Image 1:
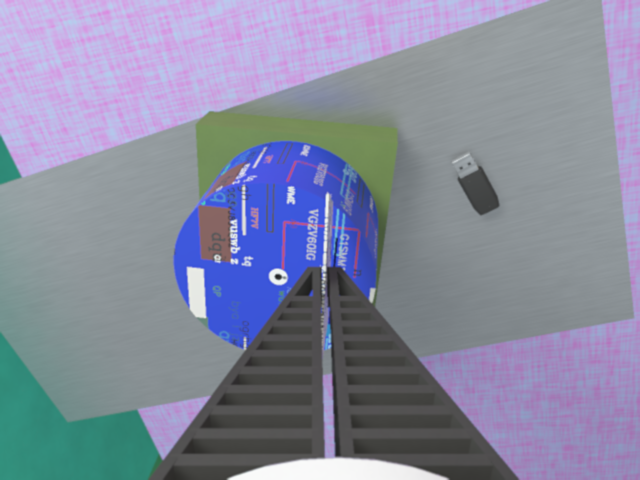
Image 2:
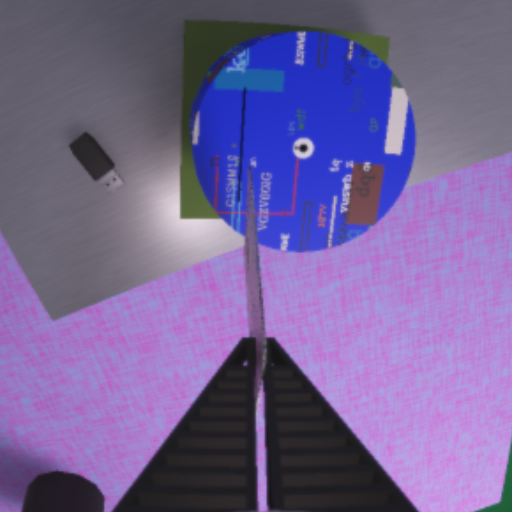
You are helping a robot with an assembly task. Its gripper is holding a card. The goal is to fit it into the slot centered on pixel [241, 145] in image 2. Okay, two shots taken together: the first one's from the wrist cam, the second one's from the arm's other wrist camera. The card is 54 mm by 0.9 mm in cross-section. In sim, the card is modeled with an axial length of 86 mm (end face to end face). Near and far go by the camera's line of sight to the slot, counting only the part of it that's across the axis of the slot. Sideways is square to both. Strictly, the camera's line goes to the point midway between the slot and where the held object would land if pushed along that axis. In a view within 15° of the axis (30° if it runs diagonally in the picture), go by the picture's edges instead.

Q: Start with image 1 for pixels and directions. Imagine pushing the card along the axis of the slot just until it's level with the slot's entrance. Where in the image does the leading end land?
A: (333, 240)

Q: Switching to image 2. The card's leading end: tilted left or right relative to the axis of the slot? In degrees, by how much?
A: right, 14°

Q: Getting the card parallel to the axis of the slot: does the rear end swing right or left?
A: right

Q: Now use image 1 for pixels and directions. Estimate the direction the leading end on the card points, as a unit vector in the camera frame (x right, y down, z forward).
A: [0.05, -0.05, 1.00]

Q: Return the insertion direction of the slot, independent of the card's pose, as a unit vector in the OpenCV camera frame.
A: [0.12, -0.49, 0.86]

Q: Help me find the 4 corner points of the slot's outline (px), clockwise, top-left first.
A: (335, 239), (337, 239), (330, 322), (328, 322)

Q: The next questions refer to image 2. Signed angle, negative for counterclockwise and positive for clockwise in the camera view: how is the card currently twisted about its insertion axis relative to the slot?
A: -3°

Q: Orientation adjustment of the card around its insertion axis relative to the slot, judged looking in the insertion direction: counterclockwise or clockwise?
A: clockwise

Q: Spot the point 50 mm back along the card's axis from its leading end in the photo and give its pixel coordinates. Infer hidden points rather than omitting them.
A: (253, 304)

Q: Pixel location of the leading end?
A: (247, 210)

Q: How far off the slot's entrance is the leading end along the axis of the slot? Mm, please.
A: 19.2 mm

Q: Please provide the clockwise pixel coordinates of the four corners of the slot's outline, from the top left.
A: (243, 89), (246, 89), (240, 199), (237, 199)

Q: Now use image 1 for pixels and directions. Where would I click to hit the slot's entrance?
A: (332, 283)

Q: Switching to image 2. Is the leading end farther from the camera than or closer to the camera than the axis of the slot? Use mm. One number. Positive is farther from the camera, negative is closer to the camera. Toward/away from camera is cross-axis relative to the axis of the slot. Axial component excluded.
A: 23.3

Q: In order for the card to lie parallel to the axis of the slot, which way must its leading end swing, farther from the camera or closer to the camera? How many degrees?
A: farther, 23°

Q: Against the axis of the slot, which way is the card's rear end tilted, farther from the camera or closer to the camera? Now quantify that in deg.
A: farther, 23°

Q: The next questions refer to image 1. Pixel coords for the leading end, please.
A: (329, 260)

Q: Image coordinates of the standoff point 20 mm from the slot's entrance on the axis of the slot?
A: (329, 305)

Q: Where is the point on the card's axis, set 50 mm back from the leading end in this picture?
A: (327, 269)

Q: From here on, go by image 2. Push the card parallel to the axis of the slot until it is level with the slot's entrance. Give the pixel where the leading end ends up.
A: (242, 198)
